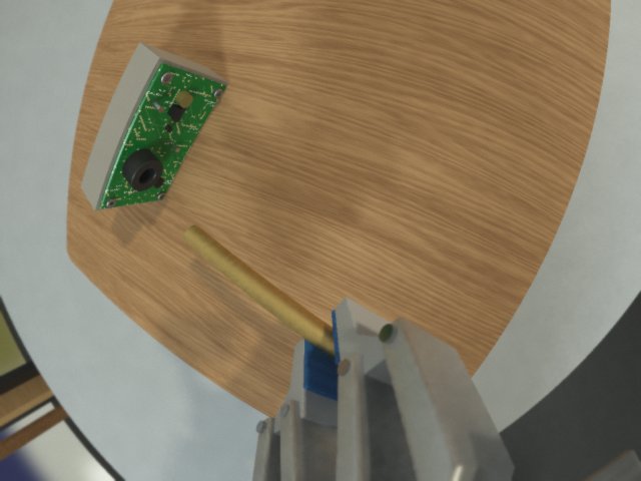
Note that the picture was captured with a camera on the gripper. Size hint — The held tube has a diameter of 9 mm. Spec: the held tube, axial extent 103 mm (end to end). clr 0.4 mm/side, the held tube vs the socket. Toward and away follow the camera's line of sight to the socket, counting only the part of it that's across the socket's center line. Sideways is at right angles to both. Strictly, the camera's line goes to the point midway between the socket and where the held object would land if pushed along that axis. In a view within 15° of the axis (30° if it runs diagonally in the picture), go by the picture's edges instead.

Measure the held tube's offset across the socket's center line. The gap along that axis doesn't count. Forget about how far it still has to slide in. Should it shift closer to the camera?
No

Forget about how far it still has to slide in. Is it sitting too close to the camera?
Yes

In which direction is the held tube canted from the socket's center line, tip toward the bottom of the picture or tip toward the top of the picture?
Down

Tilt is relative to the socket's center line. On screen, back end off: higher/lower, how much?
Higher, 6°

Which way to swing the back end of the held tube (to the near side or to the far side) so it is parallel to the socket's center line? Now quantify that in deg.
Far side, 16°

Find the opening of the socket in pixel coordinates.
[147, 176]

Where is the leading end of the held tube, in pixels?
[191, 233]

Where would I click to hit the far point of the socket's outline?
[151, 180]

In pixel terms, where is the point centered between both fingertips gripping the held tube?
[341, 335]

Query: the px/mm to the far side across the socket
1.1

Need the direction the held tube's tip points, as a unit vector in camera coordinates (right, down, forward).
[-0.80, -0.50, 0.34]

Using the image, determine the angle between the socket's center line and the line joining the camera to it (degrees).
53°

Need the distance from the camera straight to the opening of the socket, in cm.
16.8 cm

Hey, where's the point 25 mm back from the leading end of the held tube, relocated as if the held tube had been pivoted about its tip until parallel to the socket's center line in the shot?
[228, 273]

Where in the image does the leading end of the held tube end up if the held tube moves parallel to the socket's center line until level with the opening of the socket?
[140, 172]
